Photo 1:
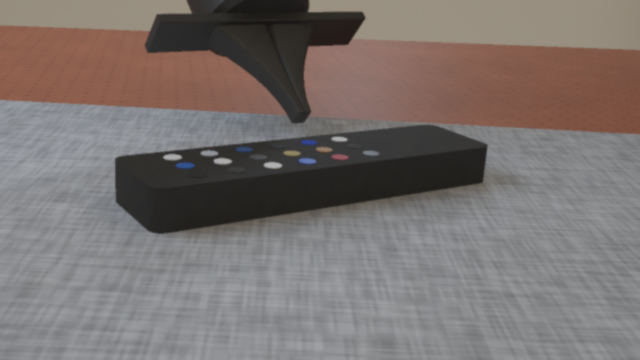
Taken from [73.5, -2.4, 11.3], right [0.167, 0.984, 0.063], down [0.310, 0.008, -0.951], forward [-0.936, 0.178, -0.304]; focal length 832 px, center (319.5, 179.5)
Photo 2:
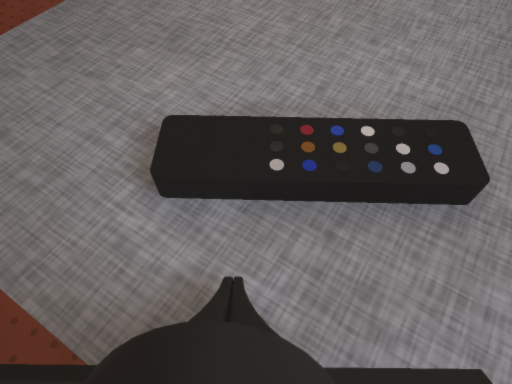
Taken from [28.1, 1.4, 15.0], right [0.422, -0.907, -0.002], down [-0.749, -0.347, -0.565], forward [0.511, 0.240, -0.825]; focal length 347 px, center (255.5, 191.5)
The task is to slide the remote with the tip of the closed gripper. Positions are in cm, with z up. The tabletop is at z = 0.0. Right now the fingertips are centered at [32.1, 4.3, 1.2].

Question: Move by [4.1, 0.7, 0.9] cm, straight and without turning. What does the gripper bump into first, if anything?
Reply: Nothing

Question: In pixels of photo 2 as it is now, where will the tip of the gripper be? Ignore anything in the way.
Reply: [260, 192]

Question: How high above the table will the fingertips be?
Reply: 2.0 cm
